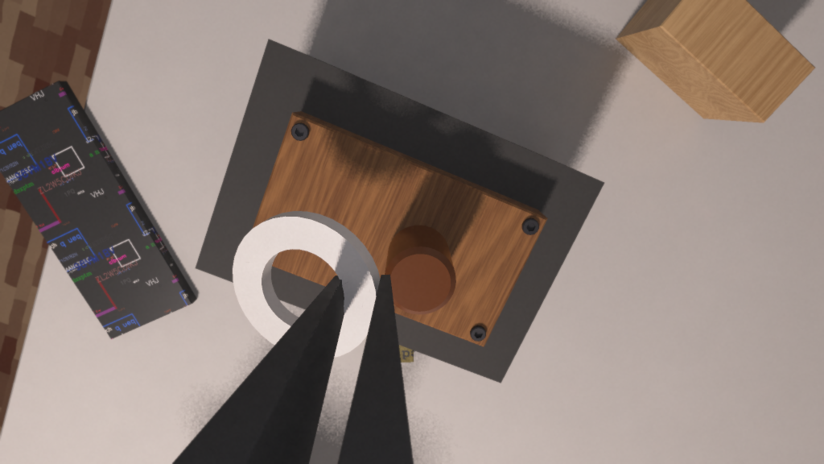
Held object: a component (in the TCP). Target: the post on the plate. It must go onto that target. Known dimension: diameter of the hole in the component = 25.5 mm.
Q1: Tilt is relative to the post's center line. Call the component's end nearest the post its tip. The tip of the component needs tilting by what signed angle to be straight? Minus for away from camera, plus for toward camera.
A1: -8°

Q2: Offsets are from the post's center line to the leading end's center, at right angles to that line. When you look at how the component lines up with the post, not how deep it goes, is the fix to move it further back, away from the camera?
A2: Yes

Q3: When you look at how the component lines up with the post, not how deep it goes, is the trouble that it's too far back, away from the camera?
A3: No

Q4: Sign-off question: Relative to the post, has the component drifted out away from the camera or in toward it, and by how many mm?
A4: In toward the camera, 2.0 mm

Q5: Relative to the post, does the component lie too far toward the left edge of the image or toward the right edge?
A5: It lies too far toward the left edge.

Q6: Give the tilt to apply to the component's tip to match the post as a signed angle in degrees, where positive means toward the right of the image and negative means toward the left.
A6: -14°

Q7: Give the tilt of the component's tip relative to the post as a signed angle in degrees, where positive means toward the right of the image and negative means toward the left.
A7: +14°

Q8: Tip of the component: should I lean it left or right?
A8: Left.
